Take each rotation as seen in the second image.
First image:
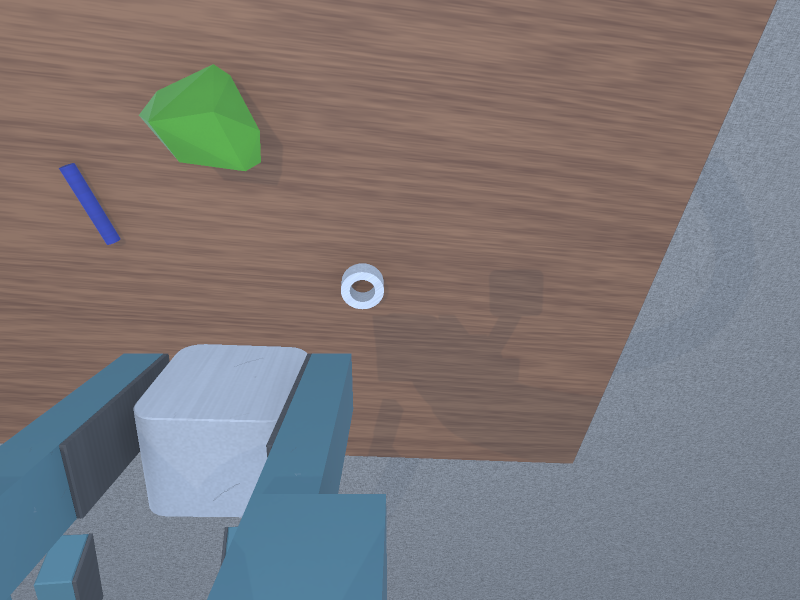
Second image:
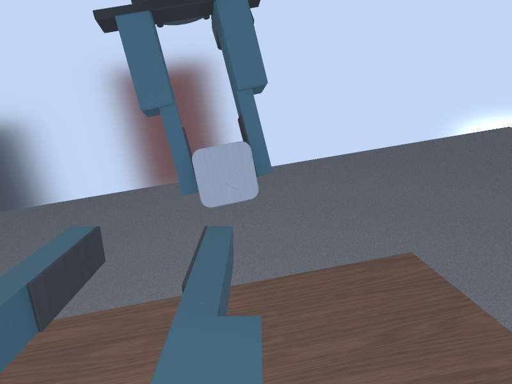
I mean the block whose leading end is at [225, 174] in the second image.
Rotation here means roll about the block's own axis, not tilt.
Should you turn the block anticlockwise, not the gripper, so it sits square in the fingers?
yes
